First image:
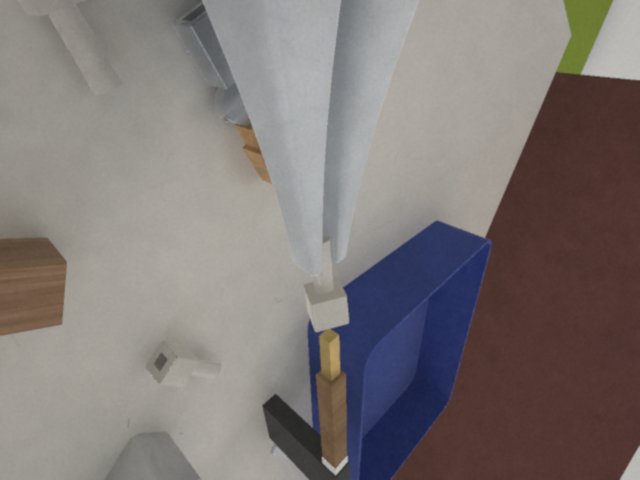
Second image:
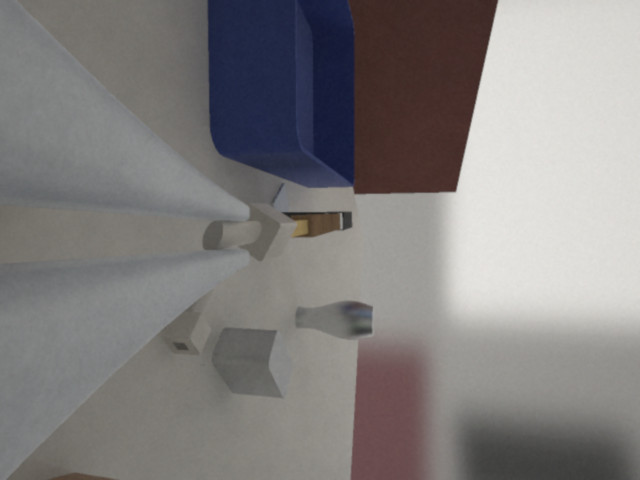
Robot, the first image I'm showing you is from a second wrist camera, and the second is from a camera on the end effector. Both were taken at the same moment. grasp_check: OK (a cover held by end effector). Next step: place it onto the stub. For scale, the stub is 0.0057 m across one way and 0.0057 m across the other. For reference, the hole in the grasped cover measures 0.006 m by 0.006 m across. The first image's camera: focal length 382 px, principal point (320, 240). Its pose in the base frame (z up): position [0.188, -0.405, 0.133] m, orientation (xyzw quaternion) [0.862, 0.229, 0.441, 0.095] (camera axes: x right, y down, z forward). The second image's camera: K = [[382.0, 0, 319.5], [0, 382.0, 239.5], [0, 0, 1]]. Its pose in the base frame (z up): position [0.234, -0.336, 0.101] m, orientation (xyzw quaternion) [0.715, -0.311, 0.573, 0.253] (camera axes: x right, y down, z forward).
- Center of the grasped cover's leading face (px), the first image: (328, 317)
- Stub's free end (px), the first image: (329, 335)
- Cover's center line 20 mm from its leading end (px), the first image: (322, 275)
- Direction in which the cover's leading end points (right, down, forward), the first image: [0.12, 0.86, 0.49]
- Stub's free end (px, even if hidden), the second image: (283, 229)
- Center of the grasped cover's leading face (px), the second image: (272, 230)
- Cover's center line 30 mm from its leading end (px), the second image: (223, 235)
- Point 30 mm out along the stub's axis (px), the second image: (250, 234)
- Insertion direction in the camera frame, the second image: [0.22, -0.08, 0.97]
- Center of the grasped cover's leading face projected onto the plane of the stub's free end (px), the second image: (282, 228)
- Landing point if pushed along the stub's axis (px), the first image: (328, 334)

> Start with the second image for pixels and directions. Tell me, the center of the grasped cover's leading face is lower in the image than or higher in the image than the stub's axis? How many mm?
Higher, 0.3 mm

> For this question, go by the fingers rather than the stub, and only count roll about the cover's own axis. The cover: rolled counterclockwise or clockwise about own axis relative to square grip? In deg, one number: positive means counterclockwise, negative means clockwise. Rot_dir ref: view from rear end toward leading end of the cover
-31

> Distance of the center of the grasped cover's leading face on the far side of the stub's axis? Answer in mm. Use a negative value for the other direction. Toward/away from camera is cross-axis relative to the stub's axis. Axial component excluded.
0.4

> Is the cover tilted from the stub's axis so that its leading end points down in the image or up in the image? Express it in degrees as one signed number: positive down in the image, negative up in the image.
1

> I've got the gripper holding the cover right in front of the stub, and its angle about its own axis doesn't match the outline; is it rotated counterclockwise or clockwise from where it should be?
It's rotated 31° clockwise from where it should be.

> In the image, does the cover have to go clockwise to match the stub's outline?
No.

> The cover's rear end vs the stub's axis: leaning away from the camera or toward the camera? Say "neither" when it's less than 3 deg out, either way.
Away
